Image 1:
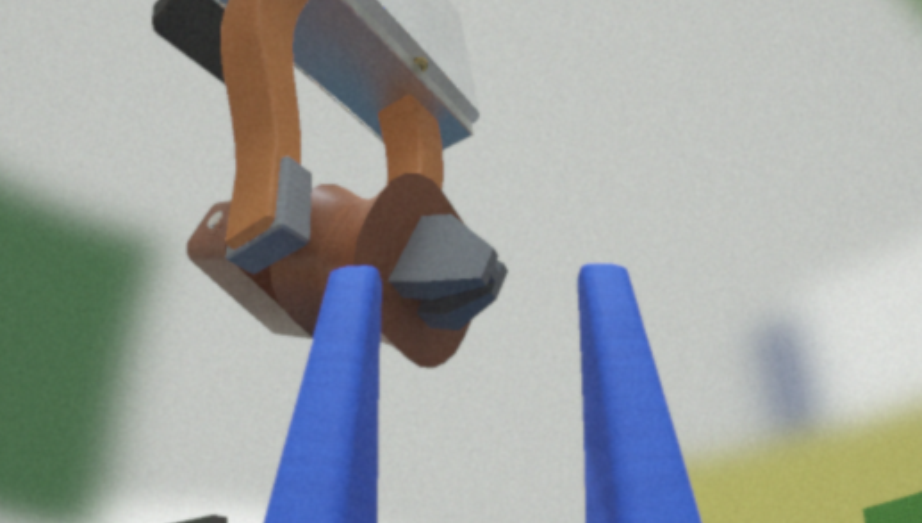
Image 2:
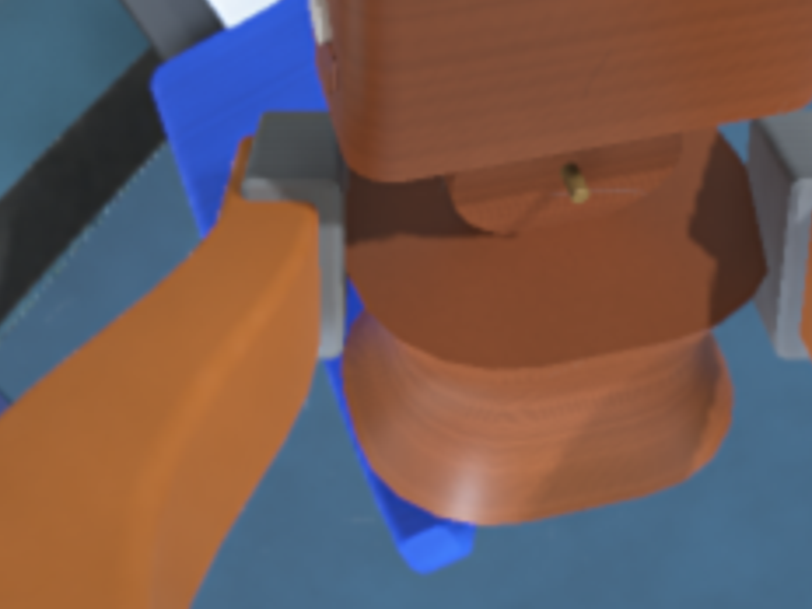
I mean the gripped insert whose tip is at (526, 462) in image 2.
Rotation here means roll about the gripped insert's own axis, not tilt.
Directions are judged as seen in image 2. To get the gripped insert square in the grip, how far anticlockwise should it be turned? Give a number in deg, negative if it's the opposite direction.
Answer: -14.0

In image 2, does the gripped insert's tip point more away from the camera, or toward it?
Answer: Away

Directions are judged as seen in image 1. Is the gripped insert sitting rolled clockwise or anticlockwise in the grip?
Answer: Clockwise

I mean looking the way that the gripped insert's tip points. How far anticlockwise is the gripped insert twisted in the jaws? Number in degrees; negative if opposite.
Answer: +14.0
